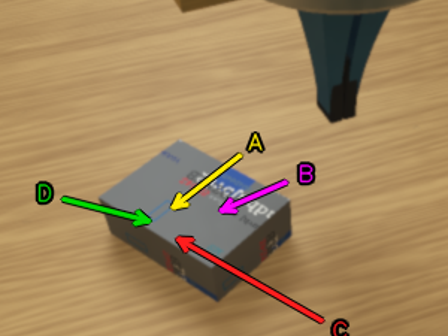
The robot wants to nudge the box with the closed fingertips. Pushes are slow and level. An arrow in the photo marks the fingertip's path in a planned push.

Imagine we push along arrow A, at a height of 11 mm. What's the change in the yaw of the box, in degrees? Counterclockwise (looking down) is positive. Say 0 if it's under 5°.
32
